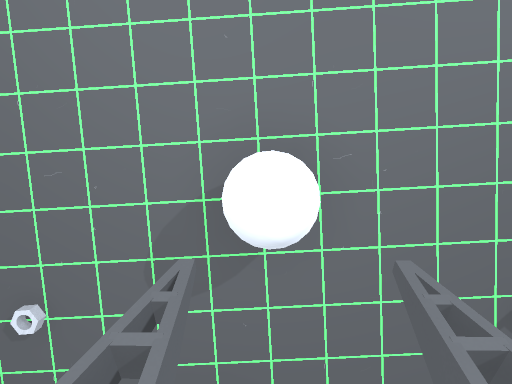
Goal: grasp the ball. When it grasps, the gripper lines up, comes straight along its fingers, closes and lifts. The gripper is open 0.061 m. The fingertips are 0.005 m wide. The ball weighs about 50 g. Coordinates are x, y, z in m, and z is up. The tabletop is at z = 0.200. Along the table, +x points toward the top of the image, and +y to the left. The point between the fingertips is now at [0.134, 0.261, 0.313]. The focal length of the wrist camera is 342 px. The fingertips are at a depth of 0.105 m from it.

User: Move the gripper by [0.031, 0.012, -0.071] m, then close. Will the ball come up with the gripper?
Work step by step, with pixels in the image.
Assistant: Open fingertips: [197, 161] and [317, 161]
Their height above the table: 0.042 m
Way in: clear.
The fingers overlap it by 0.008 m from their tips.
They only catch its edge, so the first finger pushes it aside.
Answer: No
